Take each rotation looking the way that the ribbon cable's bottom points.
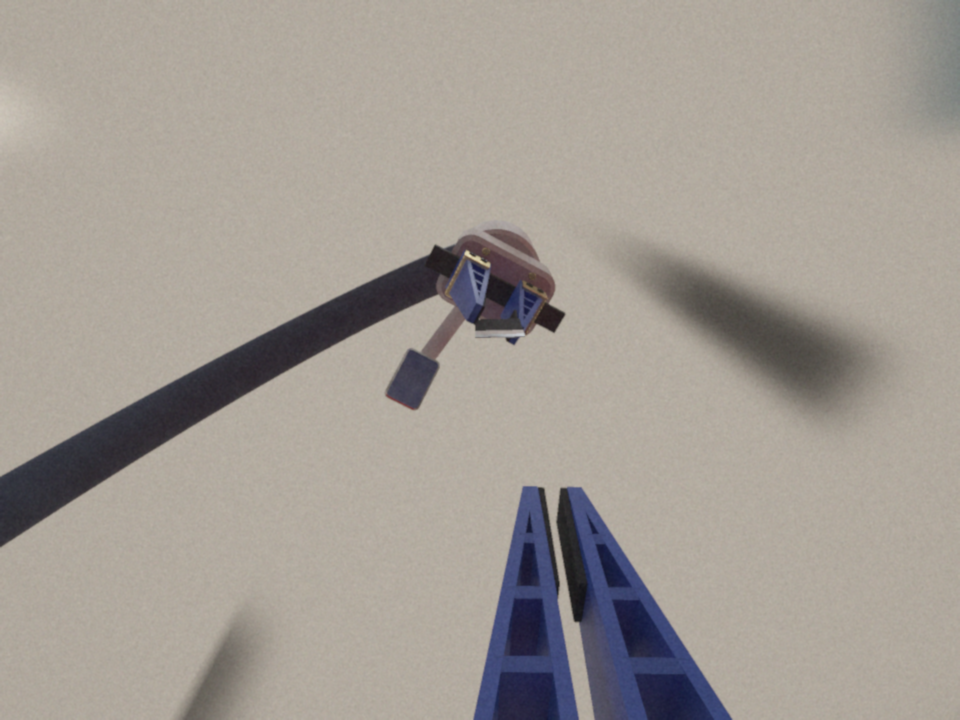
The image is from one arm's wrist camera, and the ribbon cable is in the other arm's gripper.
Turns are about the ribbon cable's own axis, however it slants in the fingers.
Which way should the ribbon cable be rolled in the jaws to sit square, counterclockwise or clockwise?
counterclockwise
